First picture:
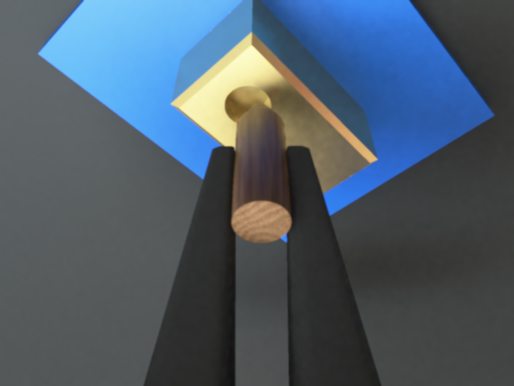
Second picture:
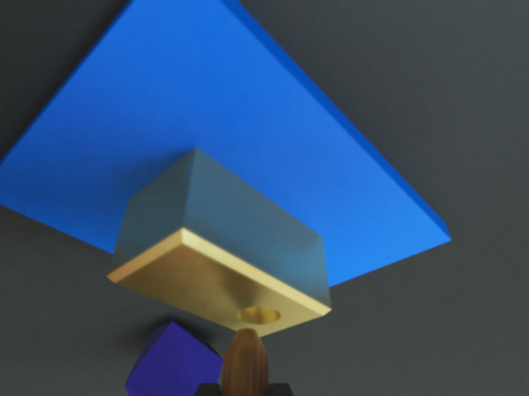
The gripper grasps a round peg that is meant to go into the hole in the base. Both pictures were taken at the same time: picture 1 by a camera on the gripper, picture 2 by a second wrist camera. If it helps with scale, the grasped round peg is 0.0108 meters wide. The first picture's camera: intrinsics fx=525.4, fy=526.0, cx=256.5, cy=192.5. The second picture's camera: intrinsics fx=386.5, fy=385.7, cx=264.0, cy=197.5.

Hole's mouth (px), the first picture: (247, 106)
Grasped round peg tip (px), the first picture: (260, 112)
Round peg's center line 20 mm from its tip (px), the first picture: (260, 168)
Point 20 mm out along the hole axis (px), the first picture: (246, 159)
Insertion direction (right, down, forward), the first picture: [0.00, -0.67, 0.74]
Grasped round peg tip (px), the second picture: (246, 331)
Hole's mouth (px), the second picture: (258, 316)
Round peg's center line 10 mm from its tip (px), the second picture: (245, 374)
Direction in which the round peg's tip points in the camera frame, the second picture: [0.00, -0.76, 0.65]
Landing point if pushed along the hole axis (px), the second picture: (247, 317)
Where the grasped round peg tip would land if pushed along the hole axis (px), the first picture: (260, 103)

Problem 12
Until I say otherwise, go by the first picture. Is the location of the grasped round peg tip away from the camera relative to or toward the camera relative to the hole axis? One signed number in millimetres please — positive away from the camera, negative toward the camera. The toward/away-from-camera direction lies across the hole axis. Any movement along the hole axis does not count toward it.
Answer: -0.8

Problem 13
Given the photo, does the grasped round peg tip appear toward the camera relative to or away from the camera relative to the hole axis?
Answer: Toward
